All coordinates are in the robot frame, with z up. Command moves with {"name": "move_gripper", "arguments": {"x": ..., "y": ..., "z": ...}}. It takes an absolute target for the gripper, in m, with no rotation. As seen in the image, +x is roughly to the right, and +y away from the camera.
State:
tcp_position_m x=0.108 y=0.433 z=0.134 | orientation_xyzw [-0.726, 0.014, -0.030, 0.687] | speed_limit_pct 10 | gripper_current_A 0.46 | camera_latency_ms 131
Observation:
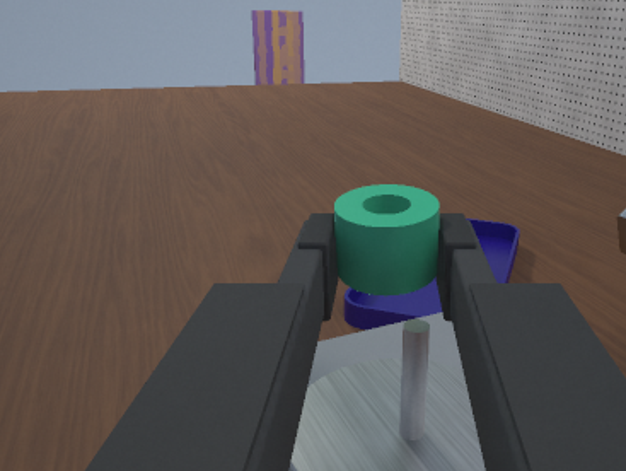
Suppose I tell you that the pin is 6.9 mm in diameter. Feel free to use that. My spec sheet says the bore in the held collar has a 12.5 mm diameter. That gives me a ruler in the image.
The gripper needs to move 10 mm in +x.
{"name": "move_gripper", "arguments": {"x": 0.118, "y": 0.433, "z": 0.134}}

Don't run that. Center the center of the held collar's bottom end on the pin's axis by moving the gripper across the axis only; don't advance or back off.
{"name": "move_gripper", "arguments": {"x": 0.115, "y": 0.421, "z": 0.134}}
